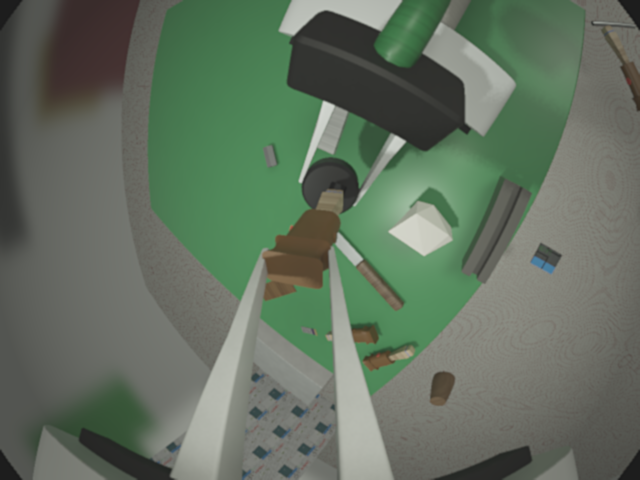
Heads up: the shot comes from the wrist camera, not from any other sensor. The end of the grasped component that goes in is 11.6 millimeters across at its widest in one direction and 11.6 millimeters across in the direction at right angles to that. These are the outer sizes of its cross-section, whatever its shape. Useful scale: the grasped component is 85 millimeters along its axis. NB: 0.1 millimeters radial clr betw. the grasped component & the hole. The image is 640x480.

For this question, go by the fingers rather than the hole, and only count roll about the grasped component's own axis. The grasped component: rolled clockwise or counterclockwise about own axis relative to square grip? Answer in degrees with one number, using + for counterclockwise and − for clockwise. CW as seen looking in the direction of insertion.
-0.8
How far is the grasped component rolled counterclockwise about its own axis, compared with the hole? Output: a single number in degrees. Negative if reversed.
20.5
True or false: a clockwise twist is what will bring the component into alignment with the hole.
True
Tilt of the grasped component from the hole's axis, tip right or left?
right
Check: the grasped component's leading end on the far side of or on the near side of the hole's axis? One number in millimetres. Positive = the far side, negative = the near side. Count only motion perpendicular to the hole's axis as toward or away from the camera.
1
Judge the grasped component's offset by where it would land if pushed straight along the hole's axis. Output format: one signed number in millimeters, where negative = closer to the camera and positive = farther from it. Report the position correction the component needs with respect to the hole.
-1
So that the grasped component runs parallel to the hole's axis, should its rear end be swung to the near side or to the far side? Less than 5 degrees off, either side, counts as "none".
none
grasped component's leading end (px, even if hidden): (335,196)
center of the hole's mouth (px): (336,191)
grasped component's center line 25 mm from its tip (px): (327,210)
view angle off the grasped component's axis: 23.9 degrees
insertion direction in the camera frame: [0.11, -0.57, 0.82]
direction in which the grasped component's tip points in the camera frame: [0.26, -0.51, 0.82]
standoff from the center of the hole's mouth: 6 mm
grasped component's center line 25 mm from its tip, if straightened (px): (333,213)
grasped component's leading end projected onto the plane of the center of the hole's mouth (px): (335,193)
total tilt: 9.2 degrees
